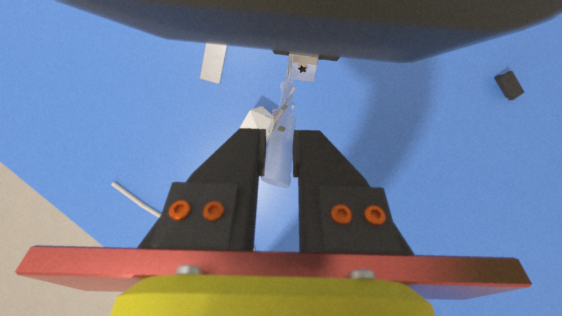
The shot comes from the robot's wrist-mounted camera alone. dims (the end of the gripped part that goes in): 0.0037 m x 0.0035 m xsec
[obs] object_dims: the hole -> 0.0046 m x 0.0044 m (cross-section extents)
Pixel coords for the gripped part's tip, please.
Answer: (290, 68)

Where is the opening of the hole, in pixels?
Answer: (302, 69)

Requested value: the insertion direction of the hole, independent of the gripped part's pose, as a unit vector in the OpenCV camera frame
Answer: [0.18, -0.79, 0.59]

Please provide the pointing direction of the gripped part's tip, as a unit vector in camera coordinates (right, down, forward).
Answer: [0.10, -0.82, 0.56]

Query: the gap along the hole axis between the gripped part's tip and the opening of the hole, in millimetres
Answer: 0.3 mm

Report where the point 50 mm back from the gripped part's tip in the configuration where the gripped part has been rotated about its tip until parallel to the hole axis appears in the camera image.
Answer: (268, 149)

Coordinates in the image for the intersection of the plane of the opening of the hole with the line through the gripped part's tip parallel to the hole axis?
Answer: (290, 68)

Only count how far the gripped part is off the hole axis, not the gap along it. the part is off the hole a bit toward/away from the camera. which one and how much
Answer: away, 1.0 mm

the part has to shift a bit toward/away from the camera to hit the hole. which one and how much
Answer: toward, 1.0 mm

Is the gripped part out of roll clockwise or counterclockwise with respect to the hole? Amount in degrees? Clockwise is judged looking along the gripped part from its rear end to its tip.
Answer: Can't tell exactly from this view: somewhere between 32° clockwise and 2° counterclockwise. I'd look again from closer, or from another side.

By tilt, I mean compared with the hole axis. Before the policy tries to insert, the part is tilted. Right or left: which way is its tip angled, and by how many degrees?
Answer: Left, 5 degrees

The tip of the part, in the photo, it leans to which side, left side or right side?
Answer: left
